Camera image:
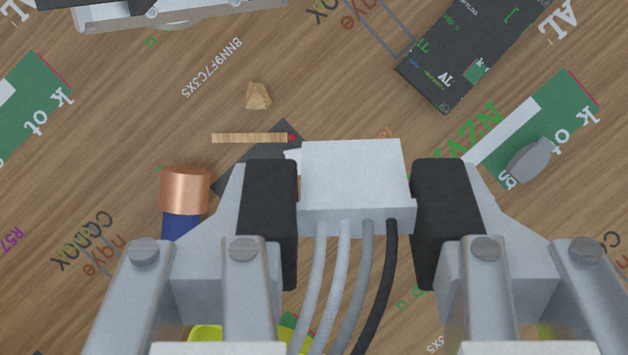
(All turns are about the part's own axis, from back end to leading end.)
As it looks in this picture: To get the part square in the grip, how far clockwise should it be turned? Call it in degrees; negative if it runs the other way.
+2
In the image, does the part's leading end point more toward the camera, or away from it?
Away
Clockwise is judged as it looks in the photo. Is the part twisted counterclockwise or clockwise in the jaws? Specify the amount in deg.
Counterclockwise, 2 degrees
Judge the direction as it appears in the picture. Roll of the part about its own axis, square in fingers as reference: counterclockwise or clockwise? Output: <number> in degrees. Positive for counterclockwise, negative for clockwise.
+2
